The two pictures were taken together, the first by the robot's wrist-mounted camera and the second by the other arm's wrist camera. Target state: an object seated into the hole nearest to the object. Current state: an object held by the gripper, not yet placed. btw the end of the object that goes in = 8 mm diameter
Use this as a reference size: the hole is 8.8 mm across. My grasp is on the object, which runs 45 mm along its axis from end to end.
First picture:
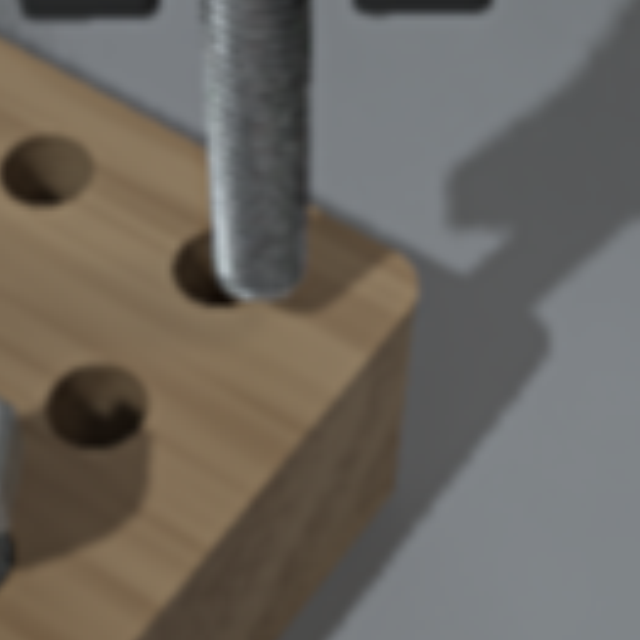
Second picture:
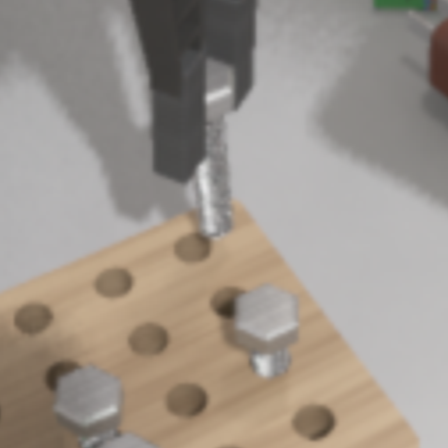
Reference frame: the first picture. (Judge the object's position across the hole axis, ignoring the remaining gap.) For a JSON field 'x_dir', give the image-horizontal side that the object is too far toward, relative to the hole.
right

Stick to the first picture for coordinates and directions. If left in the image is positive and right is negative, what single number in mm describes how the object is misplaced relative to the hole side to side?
-3 mm

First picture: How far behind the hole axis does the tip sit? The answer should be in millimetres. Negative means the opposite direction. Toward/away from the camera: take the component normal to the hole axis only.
-5

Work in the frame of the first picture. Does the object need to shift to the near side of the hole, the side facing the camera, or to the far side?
far

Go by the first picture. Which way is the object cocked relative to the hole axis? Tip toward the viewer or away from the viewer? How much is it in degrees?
0°

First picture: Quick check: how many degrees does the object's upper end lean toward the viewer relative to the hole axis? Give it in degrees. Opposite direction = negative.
0

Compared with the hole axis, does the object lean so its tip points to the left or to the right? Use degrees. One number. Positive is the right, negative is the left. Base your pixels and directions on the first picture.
0
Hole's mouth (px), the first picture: (221,268)
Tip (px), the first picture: (261,265)
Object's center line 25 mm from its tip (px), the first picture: (257,39)
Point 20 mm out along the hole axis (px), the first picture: (213,103)
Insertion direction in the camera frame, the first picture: [0.01, 0.47, 0.88]
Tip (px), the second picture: (216,225)
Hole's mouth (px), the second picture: (192,248)
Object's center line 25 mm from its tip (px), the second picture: (208,146)
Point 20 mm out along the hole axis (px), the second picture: (185,187)
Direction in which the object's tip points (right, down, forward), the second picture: [0.02, 0.76, 0.65]
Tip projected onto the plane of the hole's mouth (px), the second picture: (218,243)
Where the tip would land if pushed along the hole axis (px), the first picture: (261,310)
